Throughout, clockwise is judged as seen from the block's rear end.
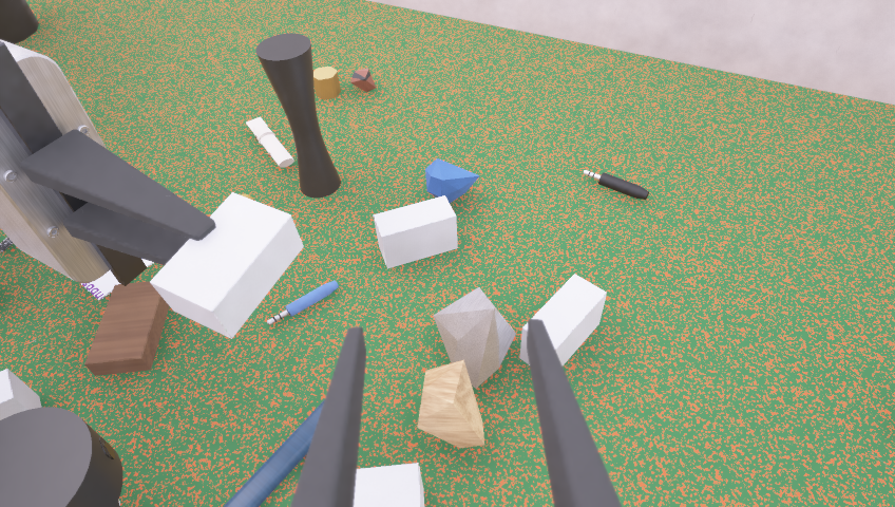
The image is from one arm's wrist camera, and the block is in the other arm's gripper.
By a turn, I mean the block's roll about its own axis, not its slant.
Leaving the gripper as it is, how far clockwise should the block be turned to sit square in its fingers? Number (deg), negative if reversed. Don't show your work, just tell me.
-6
